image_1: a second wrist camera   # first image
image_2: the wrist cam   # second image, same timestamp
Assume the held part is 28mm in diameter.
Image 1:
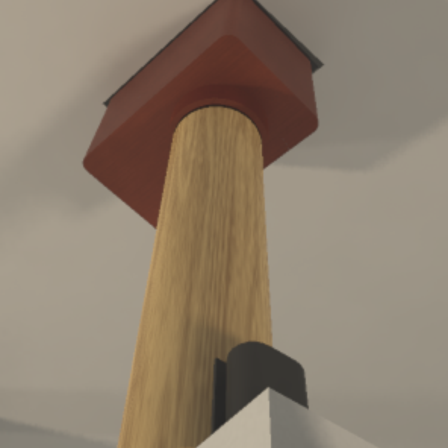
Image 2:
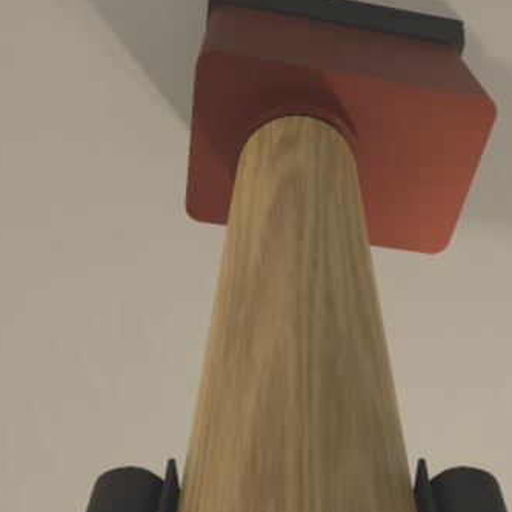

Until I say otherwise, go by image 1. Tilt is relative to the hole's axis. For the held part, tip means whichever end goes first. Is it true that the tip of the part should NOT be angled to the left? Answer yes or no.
yes

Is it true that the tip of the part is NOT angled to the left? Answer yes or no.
no
